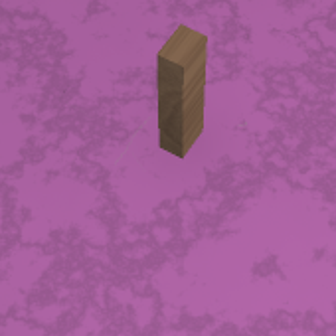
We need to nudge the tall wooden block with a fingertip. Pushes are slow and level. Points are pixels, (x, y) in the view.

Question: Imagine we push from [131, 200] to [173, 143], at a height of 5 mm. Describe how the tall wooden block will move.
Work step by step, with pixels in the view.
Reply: In the view, it goes mostly up.
The center of mass is at [181, 95]. Projected to the push's height, it's at [181, 133].
The push's line passes through the center of mass.
Pushing up, through the center of mass, slides it with almost no turn.
Answer: It slides along with almost no turn.
